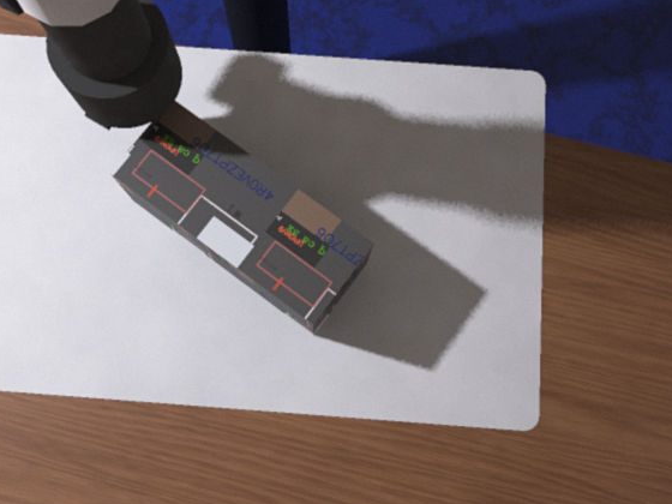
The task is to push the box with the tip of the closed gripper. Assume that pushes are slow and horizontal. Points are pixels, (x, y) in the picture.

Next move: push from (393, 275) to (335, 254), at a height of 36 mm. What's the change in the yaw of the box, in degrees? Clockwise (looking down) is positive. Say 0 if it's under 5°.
0
